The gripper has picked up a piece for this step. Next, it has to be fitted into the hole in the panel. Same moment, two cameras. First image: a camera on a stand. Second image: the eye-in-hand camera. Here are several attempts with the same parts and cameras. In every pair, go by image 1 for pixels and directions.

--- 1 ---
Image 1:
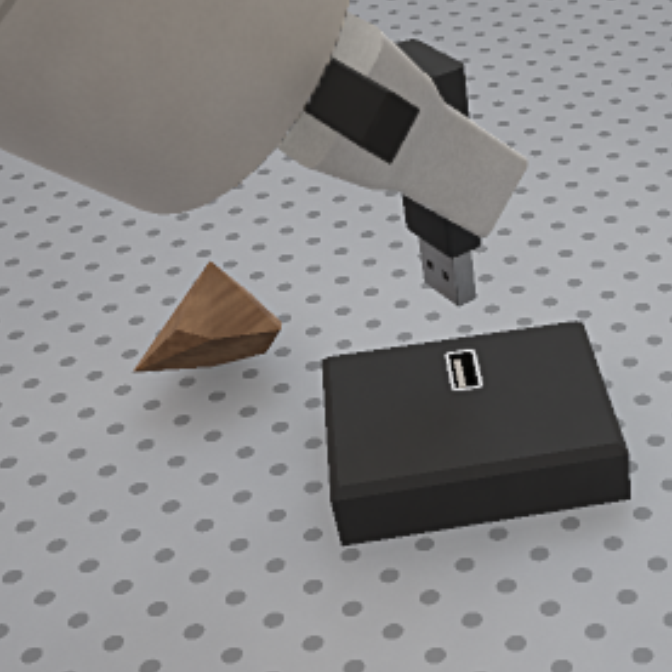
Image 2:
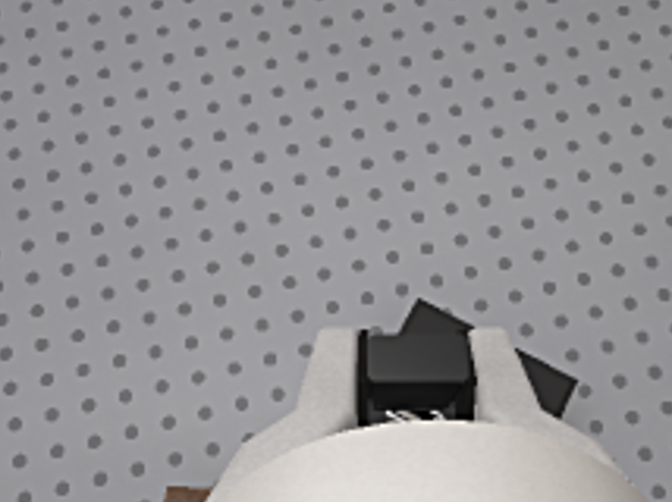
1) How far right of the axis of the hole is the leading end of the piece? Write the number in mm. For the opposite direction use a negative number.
-0.6
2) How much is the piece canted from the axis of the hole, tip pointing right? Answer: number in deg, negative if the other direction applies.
-1
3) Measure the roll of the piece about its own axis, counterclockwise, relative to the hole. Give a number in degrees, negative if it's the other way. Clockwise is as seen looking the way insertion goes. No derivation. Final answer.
+29
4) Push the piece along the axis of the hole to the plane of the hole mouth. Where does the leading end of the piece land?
(460, 363)
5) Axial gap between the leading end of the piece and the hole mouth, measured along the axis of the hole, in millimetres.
17.7 mm

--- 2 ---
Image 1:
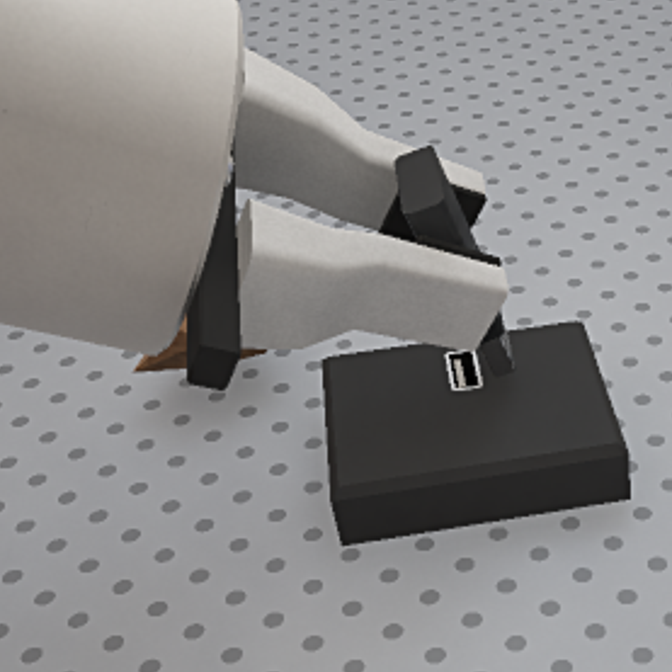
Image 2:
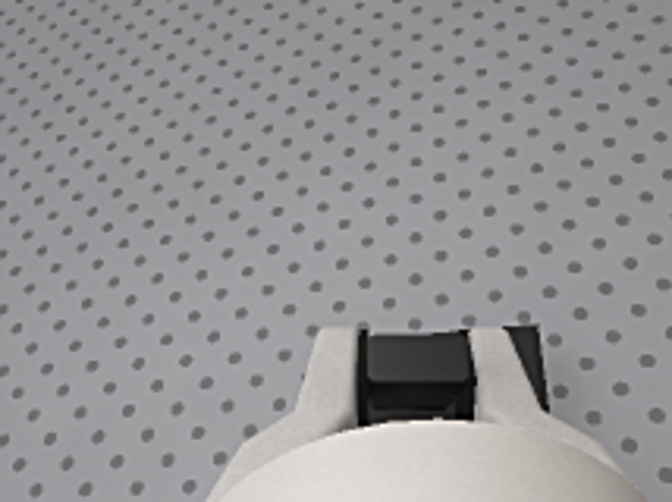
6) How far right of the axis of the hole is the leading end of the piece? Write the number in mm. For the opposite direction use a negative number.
+8.0
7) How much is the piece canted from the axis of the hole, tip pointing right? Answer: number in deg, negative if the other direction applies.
+14
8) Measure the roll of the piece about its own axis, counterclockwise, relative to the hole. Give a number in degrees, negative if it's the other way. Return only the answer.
-2
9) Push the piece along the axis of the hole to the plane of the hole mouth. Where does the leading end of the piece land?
(502, 368)
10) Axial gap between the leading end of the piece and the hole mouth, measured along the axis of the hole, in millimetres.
3.5 mm

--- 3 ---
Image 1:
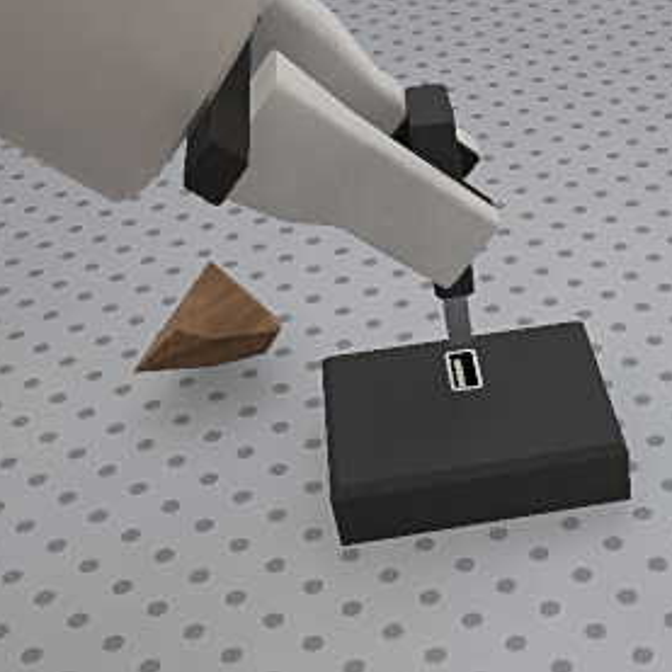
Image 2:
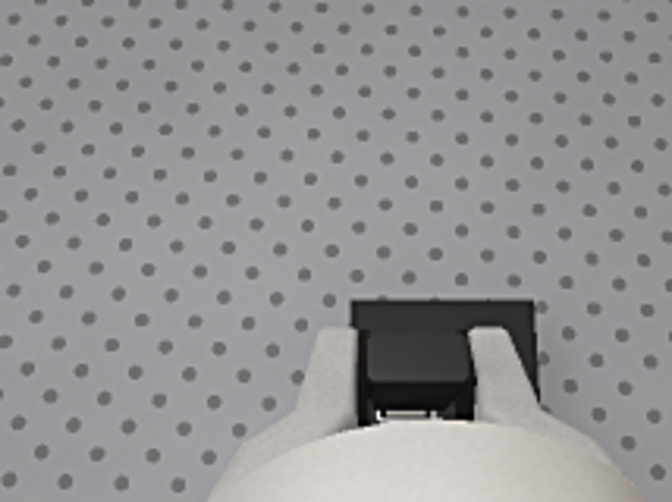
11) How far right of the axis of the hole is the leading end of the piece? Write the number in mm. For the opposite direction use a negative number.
0.0
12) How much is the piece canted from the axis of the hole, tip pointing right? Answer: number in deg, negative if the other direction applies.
0
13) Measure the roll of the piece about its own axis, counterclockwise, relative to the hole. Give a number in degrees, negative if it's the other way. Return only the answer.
0
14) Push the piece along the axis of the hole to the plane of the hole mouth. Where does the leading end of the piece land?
(463, 369)
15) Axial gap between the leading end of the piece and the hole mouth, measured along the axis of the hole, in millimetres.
10.3 mm
